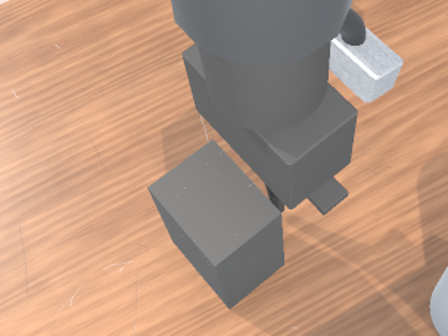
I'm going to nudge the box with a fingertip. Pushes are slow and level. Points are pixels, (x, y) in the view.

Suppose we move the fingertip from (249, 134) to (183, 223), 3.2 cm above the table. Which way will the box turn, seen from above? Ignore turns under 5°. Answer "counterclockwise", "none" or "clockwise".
counterclockwise
